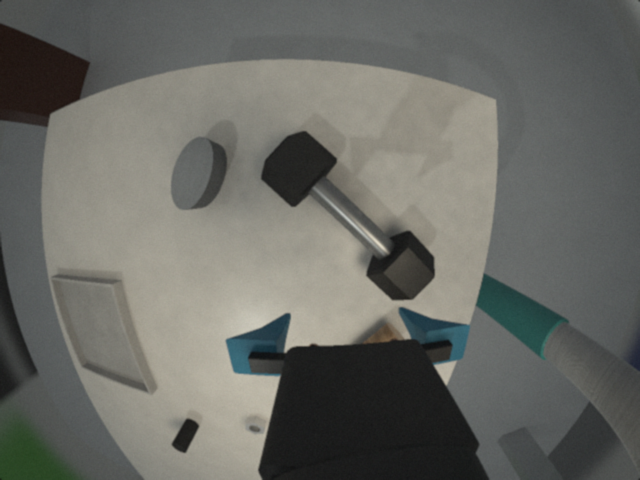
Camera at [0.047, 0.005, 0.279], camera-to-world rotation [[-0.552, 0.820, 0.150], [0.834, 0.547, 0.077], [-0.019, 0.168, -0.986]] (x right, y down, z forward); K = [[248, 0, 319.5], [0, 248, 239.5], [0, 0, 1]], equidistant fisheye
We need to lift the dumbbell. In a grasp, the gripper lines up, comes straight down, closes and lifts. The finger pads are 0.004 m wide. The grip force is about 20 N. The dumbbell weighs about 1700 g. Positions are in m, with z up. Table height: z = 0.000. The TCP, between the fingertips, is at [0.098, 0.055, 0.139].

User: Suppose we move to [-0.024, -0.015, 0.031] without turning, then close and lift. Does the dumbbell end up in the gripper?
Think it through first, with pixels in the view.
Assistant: Open fingertips: [312, 130] and [379, 129]
Their height above the table: 0.031 m
Way in: clear.
Between the pads: nothing. They close 0.006 m to the side of it.
Answer: No

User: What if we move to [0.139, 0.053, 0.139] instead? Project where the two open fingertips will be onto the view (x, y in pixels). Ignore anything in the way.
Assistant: [258, 355] and [357, 354]

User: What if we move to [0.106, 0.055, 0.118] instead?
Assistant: [289, 309] and [383, 305]

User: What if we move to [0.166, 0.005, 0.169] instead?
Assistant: [169, 362] and [266, 374]

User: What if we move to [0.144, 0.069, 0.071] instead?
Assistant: [287, 325] and [359, 323]
